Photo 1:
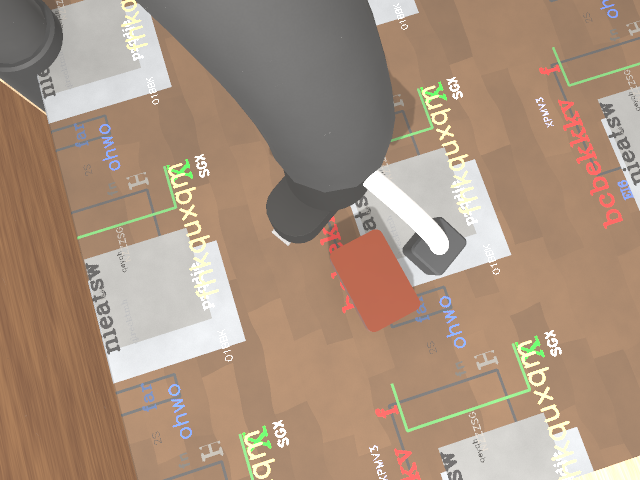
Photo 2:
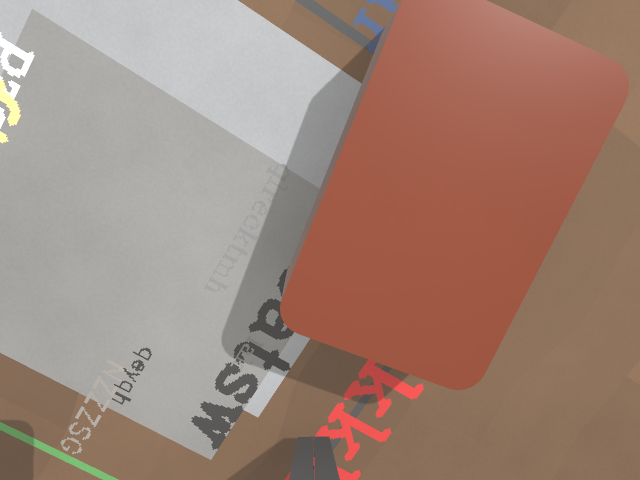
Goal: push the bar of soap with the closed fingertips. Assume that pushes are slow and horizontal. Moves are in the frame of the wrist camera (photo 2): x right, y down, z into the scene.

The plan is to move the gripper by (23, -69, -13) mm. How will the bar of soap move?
It slides along with almost no turn.
